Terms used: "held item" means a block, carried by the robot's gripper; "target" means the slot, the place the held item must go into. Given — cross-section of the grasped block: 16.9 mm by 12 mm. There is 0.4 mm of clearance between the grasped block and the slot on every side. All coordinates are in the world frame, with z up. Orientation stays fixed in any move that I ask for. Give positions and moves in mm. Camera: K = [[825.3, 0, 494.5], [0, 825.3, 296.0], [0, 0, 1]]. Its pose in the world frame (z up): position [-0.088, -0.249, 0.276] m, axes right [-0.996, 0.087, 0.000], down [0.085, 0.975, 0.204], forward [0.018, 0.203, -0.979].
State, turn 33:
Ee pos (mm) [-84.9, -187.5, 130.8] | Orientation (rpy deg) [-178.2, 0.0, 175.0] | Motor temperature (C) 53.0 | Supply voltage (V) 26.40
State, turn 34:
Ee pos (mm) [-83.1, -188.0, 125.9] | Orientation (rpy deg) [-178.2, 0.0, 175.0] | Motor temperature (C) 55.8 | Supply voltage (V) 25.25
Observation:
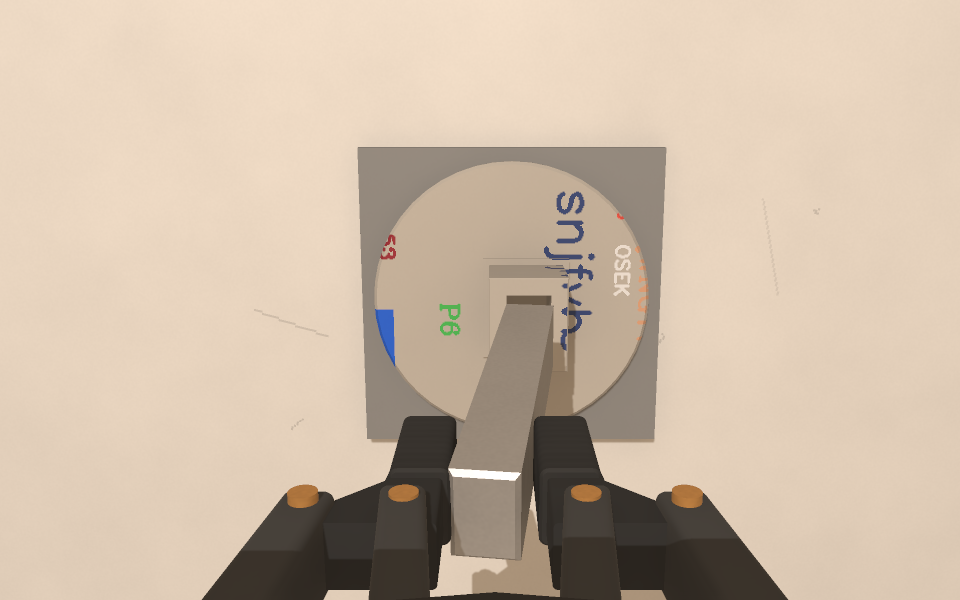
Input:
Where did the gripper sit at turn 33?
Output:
[-84.9, -187.5, 130.8]

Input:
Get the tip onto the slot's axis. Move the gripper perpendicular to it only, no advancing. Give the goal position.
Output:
[-83.4, -184.3, 125.9]

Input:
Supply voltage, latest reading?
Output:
25.25 V

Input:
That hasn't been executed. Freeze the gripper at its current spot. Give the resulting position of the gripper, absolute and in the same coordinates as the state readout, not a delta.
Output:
[-83.1, -188.0, 125.9]
